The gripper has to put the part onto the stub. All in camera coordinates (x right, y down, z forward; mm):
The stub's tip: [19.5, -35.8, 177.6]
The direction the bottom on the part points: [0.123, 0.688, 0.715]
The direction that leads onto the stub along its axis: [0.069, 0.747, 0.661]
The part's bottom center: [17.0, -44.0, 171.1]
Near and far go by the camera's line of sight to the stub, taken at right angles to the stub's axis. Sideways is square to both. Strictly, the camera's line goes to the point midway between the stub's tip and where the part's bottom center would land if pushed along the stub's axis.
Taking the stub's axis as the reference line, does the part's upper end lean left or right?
Left
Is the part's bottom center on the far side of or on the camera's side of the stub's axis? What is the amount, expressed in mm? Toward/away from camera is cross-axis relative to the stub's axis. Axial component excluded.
Far side, 0.4 mm
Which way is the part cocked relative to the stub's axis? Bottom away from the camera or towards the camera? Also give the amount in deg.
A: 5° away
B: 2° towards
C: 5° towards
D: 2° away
A
